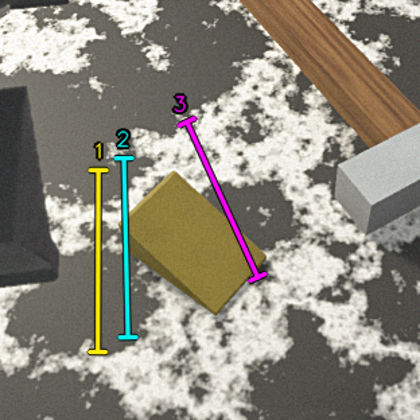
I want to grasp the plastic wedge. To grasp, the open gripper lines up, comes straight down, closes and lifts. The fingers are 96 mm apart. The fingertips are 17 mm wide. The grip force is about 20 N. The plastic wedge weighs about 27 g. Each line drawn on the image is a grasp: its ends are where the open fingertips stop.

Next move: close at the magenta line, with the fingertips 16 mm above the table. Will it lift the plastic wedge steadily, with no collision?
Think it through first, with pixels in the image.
Open fingertips: (186, 121) and (257, 277)
Way in: clear.
The fingers overlap it by 3 mm from their tips.
They meet a corner or a slope.
That's too steep for friction to hold.
Answer: No.
